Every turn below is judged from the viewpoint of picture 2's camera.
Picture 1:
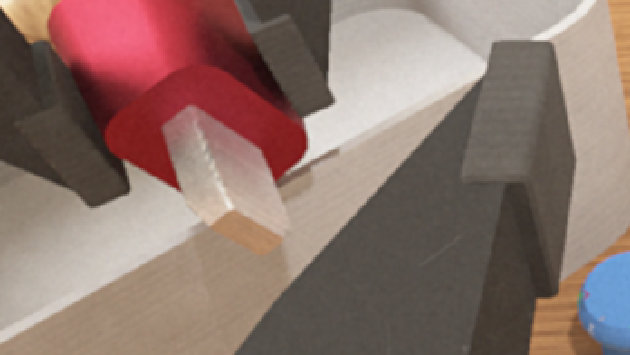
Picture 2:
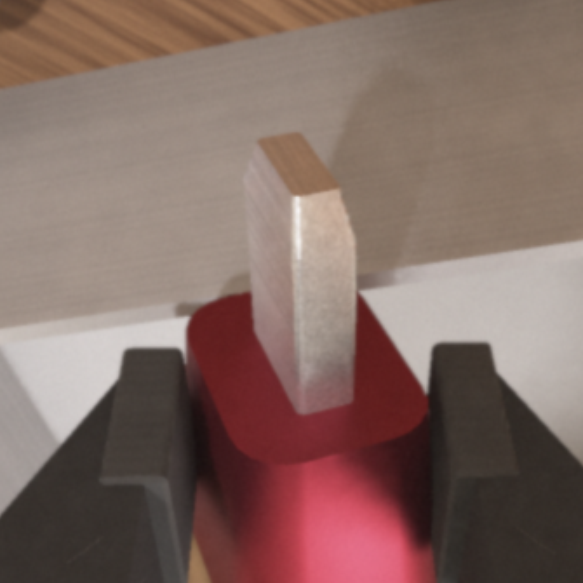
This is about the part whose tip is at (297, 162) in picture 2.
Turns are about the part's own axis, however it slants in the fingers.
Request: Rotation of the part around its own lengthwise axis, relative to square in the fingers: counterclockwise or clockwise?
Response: Counterclockwise

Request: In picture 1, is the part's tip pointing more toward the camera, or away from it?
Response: Toward
